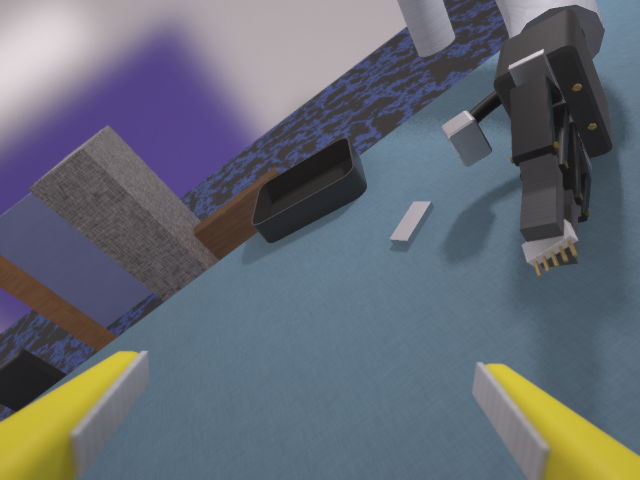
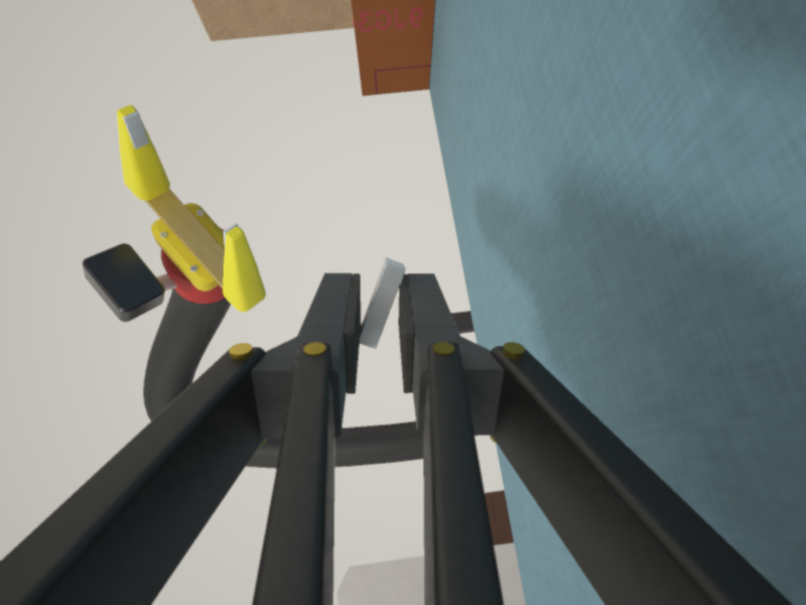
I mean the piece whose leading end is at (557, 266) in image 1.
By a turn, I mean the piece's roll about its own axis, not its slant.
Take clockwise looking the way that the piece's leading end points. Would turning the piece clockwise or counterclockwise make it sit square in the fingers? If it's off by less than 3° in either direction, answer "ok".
counterclockwise
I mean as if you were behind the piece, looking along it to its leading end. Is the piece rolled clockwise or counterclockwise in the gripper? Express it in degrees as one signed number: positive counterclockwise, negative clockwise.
-19.7
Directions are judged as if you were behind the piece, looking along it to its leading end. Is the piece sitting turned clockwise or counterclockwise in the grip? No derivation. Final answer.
clockwise
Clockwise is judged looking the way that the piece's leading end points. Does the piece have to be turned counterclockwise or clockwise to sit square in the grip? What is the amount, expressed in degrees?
19.7° counterclockwise
